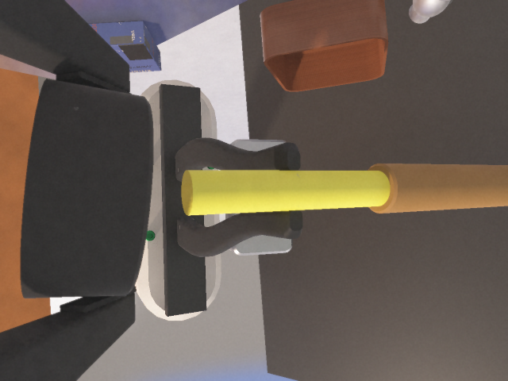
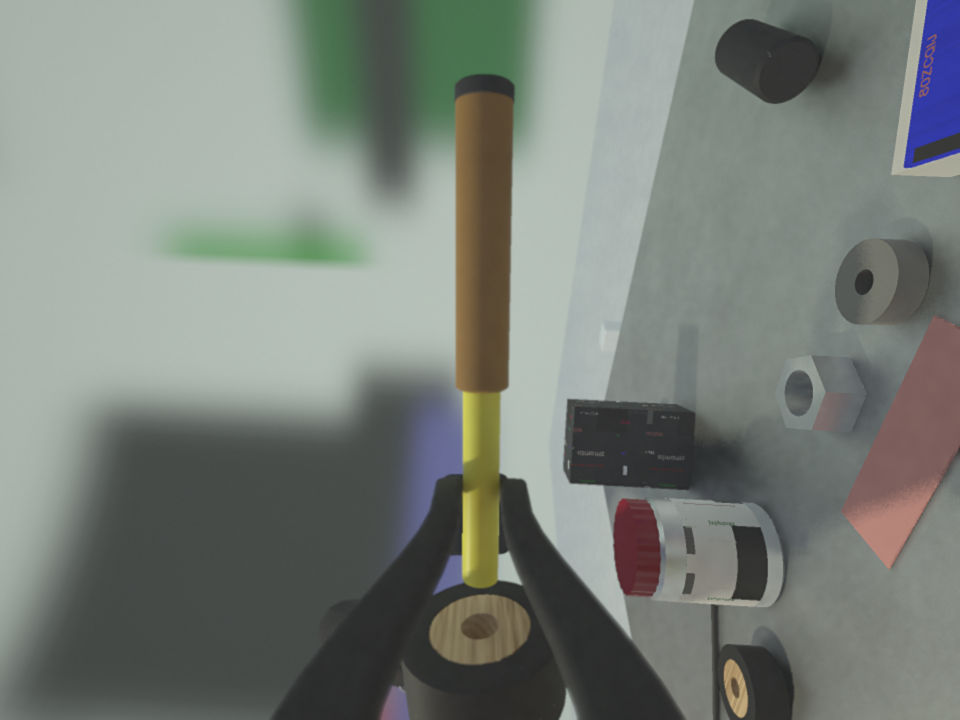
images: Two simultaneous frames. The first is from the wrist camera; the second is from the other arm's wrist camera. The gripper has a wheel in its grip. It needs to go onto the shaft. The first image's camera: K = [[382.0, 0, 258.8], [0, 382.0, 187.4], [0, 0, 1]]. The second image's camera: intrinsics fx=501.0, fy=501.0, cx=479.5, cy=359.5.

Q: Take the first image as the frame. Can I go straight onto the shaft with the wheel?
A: No. Tilt the wheel's tail end 6° down in the image, pivoting on its leading end. Move the wheel 6.4 mm towards the camera. Then guide it straight on.
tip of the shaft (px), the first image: (186, 192)
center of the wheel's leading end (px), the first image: (135, 194)
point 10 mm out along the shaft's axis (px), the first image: (136, 193)
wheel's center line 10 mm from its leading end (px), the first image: (83, 190)
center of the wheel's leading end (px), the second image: (479, 625)
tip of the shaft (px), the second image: (480, 577)
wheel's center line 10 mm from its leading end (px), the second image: (483, 661)
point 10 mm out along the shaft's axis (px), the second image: (480, 611)
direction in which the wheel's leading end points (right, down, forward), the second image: [-0.10, -0.98, -0.16]
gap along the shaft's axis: 9.2 mm
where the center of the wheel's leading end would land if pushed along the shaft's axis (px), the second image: (480, 592)
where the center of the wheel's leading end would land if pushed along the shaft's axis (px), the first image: (179, 193)
